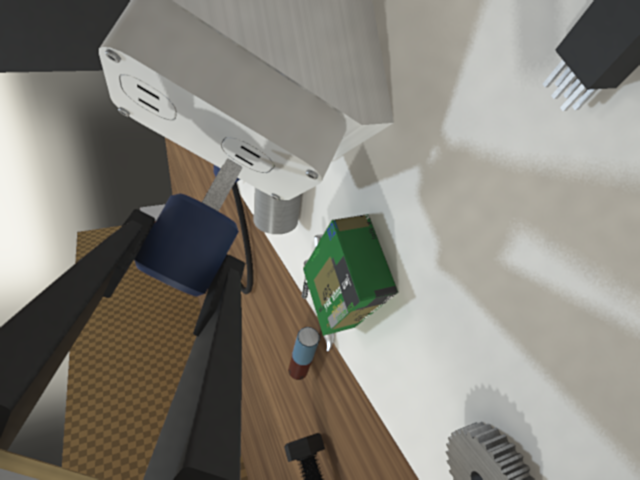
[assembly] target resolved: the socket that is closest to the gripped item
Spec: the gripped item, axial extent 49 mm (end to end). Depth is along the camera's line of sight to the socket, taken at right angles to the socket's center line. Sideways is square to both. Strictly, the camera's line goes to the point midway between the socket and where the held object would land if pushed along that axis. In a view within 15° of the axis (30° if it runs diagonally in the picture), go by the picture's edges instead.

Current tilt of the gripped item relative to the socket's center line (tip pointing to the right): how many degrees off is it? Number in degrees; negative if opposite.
1
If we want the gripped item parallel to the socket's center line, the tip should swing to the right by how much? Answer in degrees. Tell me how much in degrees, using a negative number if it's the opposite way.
-1
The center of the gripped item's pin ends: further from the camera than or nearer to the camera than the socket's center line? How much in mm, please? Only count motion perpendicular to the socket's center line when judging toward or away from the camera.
nearer, 3.8 mm
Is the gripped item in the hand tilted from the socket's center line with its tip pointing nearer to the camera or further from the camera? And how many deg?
nearer, 3°
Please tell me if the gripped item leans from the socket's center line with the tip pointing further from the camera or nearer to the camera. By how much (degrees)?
nearer, 3°
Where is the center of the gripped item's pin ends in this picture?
[232, 165]
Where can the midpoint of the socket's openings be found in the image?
[247, 156]
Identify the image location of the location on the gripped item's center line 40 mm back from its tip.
[179, 260]
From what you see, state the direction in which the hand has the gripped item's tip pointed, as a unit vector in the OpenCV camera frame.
[0.44, -0.88, 0.16]
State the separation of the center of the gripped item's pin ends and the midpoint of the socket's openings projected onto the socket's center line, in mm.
7.2 mm
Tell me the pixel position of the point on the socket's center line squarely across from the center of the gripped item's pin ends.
[238, 172]
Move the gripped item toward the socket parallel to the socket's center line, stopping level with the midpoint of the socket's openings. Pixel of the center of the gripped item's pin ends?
[241, 149]
